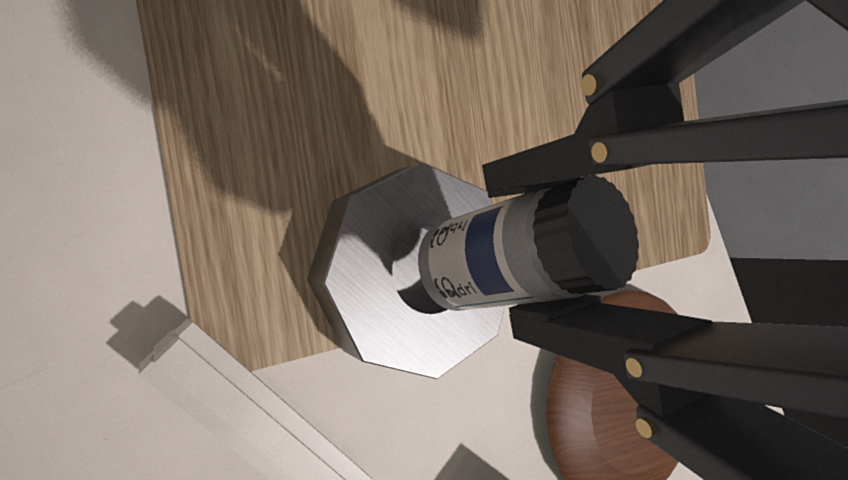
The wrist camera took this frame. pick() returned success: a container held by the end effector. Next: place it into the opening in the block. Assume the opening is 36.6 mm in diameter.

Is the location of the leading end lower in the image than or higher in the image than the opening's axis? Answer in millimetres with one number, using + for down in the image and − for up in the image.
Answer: -2.0

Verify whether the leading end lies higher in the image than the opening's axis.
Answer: Yes

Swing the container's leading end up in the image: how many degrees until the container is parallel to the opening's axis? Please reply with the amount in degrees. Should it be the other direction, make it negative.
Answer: 11

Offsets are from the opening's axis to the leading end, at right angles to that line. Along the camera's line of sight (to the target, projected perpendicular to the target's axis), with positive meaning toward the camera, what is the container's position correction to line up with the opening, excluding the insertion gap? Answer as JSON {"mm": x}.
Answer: {"mm": 1.0}

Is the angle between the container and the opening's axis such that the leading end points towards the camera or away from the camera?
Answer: Towards

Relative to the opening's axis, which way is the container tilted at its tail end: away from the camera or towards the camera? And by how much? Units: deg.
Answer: Away, 8°
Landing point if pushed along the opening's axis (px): (435, 264)
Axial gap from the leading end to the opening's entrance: 12.9 mm
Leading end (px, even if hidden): (451, 266)
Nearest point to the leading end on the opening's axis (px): (449, 271)
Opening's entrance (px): (433, 269)
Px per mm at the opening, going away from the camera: 2.1
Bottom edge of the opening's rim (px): (429, 314)
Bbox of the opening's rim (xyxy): [392, 225, 470, 314]
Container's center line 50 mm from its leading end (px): (552, 243)
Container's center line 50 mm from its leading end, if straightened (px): (535, 272)
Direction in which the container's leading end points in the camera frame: [-0.59, 0.18, 0.79]
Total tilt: 13°
